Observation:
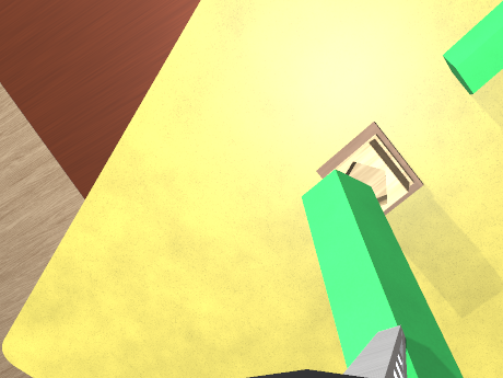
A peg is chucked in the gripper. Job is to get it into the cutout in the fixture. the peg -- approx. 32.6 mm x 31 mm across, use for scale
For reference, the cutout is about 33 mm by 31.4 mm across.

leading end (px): (337,200)
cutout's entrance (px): (363,188)
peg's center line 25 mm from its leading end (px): (349,233)
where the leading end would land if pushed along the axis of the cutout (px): (357,179)
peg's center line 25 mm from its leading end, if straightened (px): (326,212)
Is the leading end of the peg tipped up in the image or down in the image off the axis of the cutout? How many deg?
23 degrees up
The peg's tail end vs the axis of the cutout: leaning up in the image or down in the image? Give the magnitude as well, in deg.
23 degrees down
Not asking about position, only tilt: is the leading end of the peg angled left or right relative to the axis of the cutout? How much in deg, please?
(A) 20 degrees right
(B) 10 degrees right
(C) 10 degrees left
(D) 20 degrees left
D
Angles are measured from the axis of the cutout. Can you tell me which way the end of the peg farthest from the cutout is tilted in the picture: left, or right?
Right
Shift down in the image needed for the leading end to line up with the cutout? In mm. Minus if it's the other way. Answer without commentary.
5
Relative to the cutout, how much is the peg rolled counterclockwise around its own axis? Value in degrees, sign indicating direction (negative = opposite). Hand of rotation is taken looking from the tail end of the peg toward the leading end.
-19
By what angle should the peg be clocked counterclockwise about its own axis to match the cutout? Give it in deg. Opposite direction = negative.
19
